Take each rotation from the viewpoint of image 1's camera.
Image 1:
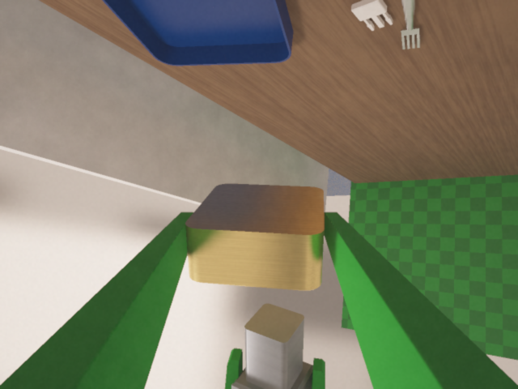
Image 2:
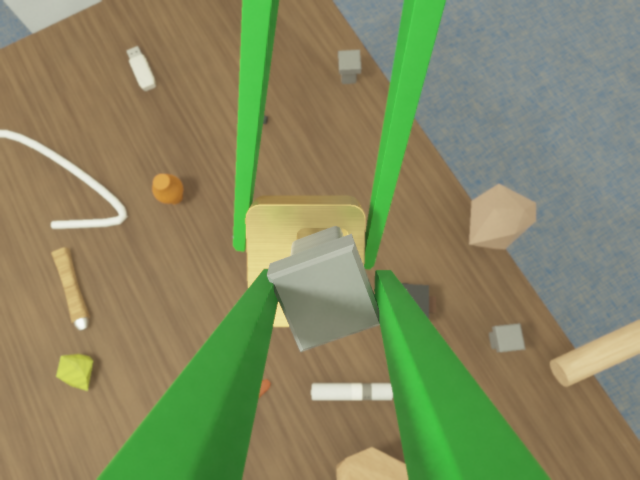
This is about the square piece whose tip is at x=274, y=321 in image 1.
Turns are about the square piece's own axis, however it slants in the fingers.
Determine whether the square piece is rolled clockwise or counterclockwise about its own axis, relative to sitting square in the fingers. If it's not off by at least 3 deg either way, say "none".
Clockwise
